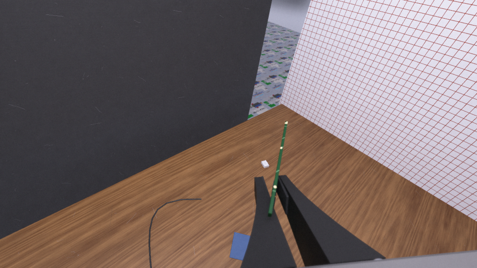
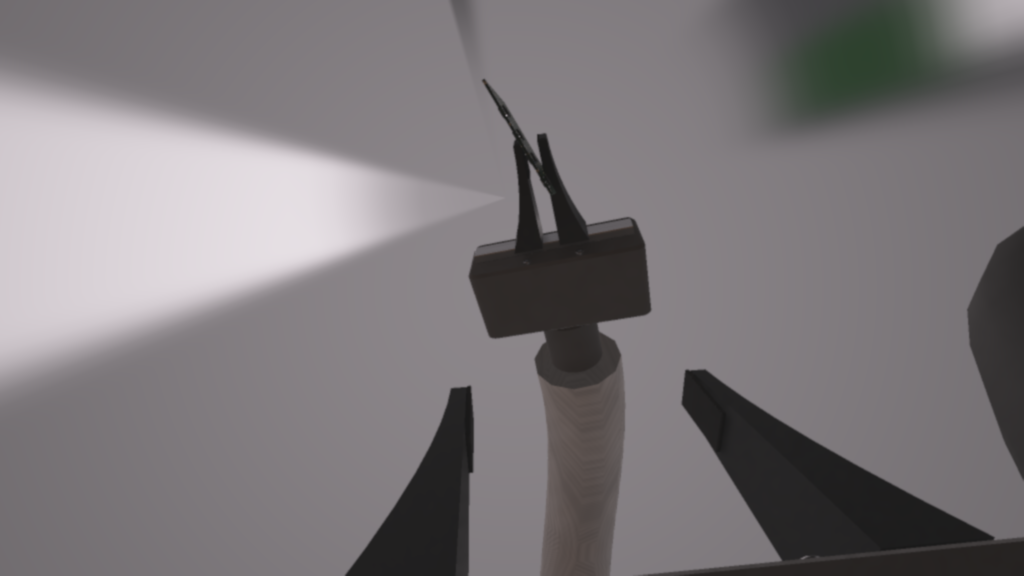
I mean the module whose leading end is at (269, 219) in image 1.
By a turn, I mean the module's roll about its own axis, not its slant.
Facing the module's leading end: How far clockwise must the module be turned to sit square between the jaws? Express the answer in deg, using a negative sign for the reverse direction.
20
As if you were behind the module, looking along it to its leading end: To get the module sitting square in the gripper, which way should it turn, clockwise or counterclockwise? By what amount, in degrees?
Counterclockwise, 20°
